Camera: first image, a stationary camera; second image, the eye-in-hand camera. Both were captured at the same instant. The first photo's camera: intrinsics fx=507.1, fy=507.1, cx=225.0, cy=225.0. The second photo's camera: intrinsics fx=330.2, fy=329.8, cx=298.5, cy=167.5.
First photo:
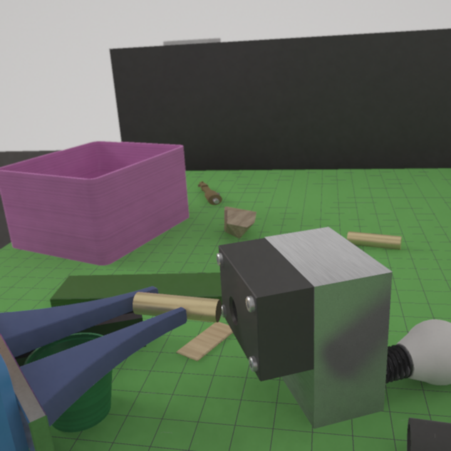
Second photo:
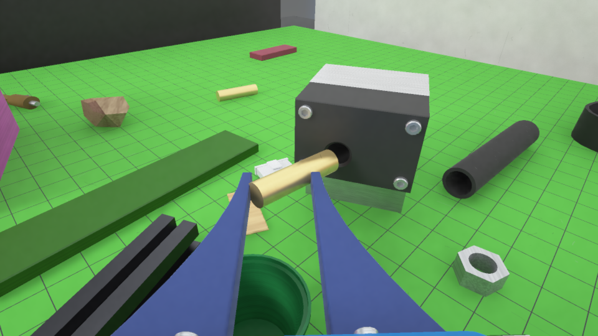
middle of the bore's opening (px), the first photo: [233, 310]
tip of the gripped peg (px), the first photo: [218, 311]
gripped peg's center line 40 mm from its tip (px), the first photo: [142, 303]
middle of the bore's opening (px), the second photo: [337, 154]
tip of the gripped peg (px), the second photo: [329, 160]
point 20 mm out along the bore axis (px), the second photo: [328, 176]
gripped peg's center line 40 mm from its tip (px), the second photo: [260, 193]
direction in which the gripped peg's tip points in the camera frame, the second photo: [0.75, -0.34, 0.57]
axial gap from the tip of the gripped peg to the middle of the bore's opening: 6.7 mm
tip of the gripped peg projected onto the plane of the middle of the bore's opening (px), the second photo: [332, 154]
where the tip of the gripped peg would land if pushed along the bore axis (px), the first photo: [231, 308]

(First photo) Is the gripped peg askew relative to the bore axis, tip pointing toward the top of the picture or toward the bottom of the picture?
down

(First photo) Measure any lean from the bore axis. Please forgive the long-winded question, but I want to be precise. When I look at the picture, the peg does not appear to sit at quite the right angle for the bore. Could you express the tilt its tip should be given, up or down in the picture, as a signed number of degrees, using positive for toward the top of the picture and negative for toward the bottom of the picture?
+16°

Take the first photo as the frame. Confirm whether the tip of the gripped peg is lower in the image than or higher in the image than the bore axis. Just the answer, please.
higher

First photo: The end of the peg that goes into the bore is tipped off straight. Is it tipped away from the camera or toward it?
toward

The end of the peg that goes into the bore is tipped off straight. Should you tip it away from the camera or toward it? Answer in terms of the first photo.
away

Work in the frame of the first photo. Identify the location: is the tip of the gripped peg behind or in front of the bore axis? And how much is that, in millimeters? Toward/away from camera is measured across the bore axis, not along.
behind, 2.0 mm

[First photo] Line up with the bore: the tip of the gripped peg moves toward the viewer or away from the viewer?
toward
